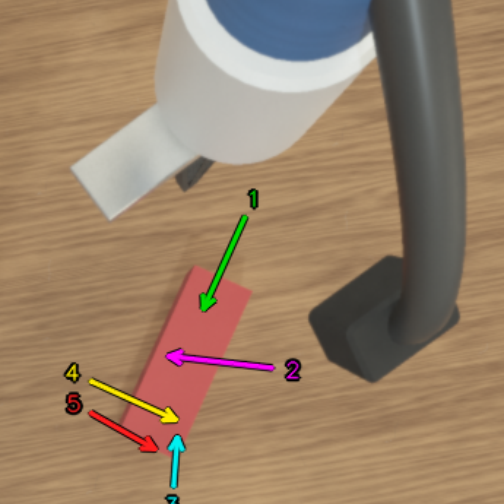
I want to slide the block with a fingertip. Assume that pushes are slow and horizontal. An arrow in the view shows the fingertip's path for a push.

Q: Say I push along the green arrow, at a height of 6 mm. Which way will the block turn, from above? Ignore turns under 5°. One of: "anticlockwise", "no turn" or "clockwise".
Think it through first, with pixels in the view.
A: The push goes from (244, 217) to (203, 308).
In the view, it goes mostly down.
The center of mass is at (181, 361).
The push's line passes through the center of mass.
Pushing down, through the center of mass, slides it with almost no turn.
Answer: no turn
